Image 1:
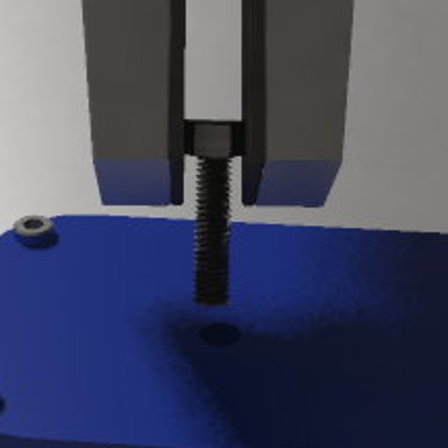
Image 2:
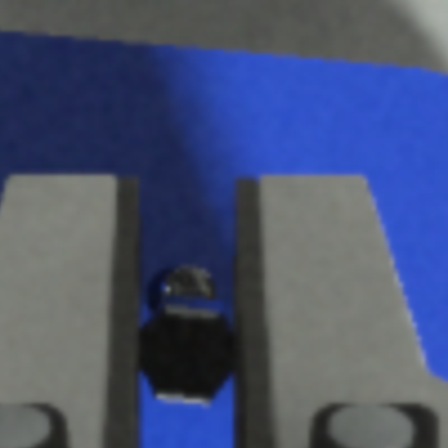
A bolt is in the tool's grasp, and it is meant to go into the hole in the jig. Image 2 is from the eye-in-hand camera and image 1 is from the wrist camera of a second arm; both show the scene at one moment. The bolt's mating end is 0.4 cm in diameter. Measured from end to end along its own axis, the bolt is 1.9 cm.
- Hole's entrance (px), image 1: [220, 334]
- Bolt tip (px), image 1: [211, 304]
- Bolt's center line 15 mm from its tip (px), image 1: [214, 161]
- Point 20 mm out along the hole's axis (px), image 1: [224, 167]
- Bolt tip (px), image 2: [189, 292]
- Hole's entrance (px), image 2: [174, 295]
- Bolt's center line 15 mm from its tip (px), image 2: [187, 341]
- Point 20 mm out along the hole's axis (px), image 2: [174, 233]
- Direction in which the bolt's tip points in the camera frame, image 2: [0.01, -0.06, 1.00]
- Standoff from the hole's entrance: 3.5 mm
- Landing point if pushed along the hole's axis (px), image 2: [188, 301]
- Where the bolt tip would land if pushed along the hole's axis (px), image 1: [210, 331]

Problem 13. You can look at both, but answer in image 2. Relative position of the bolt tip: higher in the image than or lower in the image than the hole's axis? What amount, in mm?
Lower, 0.5 mm

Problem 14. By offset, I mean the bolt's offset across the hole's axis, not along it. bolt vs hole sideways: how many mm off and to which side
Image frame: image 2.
1.0 mm, right

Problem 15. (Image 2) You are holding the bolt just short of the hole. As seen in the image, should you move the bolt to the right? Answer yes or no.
No

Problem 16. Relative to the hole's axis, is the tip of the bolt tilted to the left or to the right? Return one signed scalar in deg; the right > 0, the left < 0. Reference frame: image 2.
+1

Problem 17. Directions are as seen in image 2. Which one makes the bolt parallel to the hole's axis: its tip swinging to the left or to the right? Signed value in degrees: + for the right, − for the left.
-1

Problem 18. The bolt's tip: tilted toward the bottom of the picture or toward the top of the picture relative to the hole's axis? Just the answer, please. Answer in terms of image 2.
Up

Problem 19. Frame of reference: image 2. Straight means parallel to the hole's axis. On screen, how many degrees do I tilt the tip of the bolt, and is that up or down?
24°, down

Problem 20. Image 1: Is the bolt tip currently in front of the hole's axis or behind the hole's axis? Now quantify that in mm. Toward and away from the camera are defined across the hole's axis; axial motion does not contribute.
Behind, 0.5 mm

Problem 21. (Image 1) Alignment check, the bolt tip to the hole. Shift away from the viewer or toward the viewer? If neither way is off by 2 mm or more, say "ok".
ok
